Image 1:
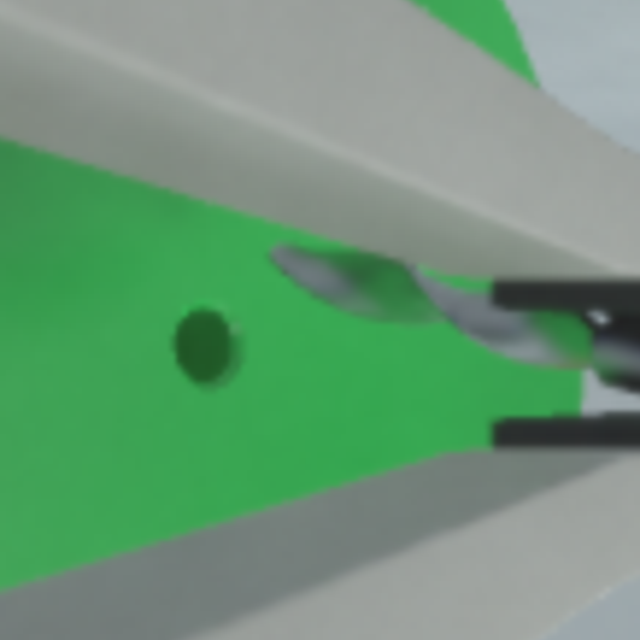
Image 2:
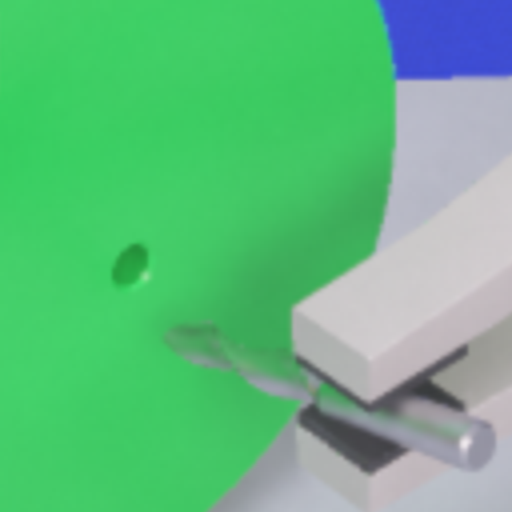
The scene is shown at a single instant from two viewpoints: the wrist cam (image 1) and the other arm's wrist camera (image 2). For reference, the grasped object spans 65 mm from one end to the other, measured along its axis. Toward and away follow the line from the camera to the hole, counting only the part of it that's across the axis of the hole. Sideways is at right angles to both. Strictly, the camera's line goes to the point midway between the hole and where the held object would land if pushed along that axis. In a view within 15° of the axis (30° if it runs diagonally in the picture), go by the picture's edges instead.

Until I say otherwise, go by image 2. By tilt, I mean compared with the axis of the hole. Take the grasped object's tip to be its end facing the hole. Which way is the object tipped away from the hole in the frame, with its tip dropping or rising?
dropping
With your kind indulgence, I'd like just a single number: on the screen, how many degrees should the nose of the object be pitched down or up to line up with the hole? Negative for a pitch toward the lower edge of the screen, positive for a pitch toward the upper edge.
+9°
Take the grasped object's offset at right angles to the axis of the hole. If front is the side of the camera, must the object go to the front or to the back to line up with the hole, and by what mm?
To the front, 6.6 mm.
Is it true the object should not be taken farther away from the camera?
Yes
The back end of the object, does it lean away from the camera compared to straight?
No
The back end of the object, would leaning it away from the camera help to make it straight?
Yes
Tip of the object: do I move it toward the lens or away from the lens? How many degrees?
Toward the lens, 10°
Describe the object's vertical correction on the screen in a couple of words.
Move it up
